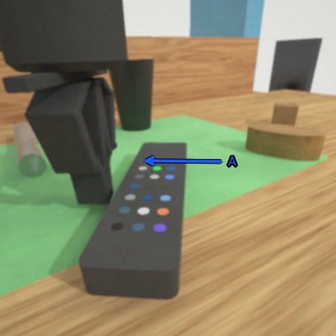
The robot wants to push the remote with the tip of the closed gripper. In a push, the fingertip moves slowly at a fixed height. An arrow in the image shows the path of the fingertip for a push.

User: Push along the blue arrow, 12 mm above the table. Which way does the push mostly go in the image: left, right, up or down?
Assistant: left

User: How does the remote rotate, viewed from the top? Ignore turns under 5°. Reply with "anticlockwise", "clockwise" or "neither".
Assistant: anticlockwise
